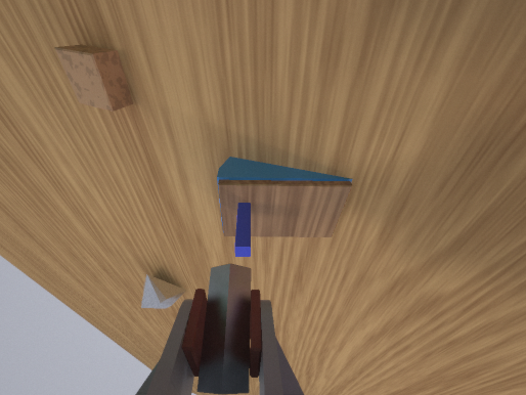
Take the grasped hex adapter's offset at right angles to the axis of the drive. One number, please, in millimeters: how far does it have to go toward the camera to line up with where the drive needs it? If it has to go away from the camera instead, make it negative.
-12.4 mm
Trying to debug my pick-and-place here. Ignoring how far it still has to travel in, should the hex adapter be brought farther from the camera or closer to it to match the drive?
Farther
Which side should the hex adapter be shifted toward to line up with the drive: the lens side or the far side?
the far side
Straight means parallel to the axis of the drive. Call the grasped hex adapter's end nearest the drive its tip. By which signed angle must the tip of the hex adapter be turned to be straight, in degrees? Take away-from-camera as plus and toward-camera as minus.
+15°
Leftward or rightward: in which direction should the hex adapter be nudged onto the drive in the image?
Rightward
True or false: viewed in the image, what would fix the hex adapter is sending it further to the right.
True
